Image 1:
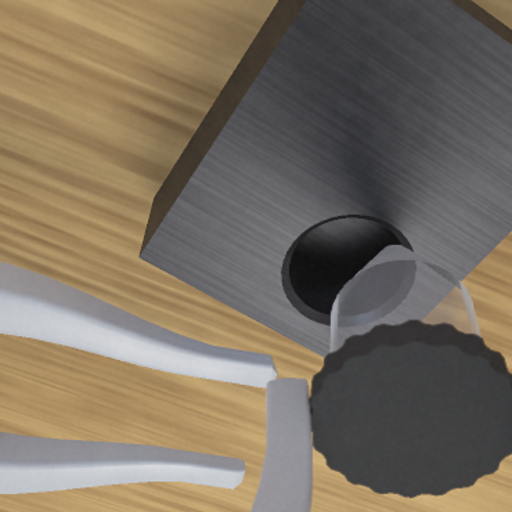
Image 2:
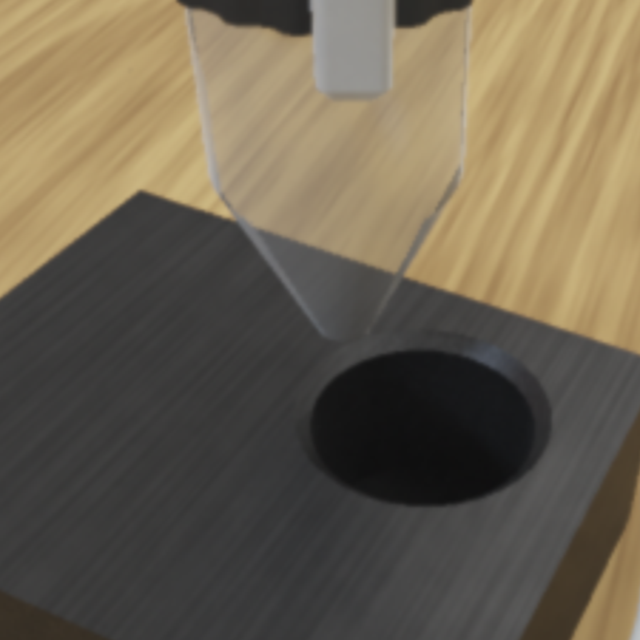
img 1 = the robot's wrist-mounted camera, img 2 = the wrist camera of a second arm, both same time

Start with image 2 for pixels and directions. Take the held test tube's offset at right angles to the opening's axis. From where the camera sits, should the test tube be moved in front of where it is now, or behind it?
in front
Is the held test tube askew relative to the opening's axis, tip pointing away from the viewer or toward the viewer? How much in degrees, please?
away, 5°
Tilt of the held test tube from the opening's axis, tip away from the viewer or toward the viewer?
away
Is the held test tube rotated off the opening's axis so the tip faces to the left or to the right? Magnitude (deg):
right, 1°
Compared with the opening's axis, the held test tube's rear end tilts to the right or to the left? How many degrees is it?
left, 1°
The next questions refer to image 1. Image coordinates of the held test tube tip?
[394, 258]
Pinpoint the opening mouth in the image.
[347, 273]
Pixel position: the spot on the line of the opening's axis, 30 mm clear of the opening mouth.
[359, 347]
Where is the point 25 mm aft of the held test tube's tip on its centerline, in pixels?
[400, 318]
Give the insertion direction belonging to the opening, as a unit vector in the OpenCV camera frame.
[0.08, -0.60, 0.79]
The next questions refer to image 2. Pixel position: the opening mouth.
[424, 411]
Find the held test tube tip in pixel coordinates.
[345, 322]
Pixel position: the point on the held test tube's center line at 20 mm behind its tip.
[339, 199]
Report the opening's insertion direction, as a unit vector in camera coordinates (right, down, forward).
[-0.07, 0.74, 0.67]
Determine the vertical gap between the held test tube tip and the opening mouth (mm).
7.8 mm
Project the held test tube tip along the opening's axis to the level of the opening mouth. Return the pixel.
[345, 367]
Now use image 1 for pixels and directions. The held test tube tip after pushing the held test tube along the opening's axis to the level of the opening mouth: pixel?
[390, 241]
